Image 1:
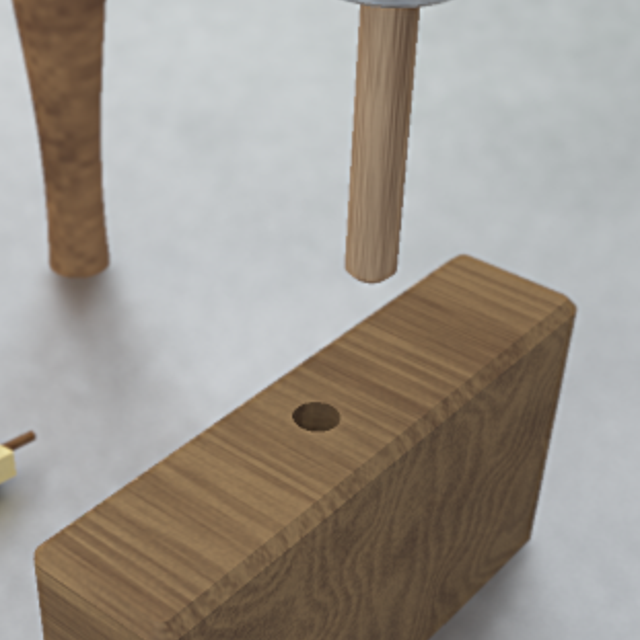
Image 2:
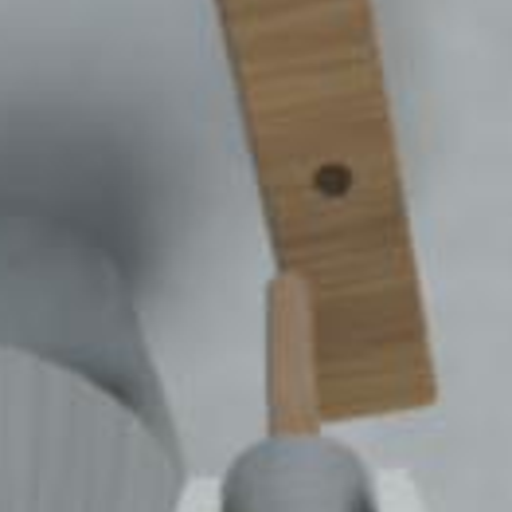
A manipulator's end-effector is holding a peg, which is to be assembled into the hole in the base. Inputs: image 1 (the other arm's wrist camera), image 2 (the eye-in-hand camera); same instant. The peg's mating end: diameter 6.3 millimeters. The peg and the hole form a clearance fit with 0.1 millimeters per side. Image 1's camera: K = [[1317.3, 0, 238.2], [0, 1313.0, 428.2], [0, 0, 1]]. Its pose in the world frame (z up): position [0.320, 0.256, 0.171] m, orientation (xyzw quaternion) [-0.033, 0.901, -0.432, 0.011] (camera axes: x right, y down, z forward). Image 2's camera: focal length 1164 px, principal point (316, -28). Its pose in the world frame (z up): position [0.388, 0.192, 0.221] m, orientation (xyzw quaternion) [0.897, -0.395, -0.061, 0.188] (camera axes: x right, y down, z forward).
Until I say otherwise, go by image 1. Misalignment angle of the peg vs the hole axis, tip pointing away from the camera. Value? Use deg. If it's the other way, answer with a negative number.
-0.5
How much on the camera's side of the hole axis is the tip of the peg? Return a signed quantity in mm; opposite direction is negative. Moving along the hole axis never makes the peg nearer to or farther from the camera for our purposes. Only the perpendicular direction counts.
5.6
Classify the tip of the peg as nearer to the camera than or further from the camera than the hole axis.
Nearer
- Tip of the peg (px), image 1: (370, 274)
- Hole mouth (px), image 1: (316, 416)
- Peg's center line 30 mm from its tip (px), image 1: (388, 32)
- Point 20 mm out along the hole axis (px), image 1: (323, 293)
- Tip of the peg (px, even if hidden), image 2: (287, 286)
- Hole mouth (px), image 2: (332, 180)
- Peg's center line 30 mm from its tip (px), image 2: (294, 448)
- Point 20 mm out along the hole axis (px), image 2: (340, 255)
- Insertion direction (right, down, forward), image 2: [-0.04, -0.39, 0.92]
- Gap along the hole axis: 26.8 mm
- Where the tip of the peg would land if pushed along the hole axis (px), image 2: (284, 181)
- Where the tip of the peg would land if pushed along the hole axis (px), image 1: (356, 445)
